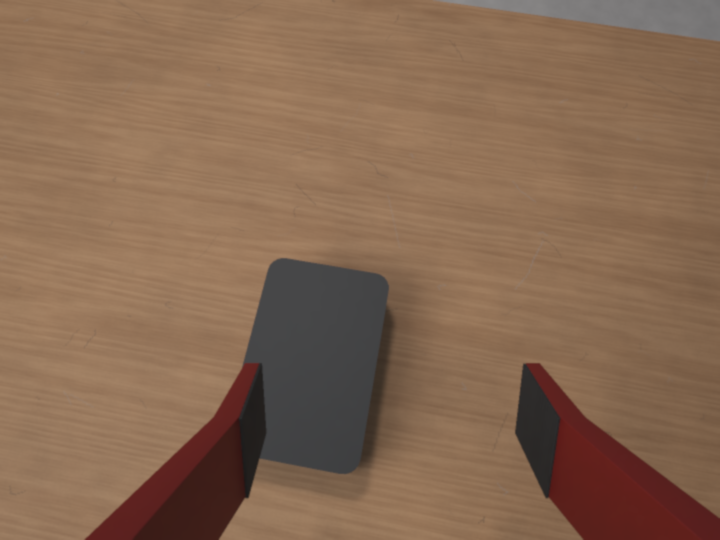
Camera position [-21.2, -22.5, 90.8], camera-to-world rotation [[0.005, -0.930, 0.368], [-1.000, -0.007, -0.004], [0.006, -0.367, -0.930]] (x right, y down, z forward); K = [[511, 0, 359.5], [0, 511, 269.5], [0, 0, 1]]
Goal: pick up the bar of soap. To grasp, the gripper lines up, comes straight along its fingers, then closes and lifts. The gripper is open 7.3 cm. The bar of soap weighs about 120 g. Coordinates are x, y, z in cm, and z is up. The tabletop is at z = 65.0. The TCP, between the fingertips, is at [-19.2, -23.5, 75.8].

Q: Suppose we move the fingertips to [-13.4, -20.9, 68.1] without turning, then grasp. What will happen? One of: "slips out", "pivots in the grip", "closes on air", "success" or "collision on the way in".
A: success
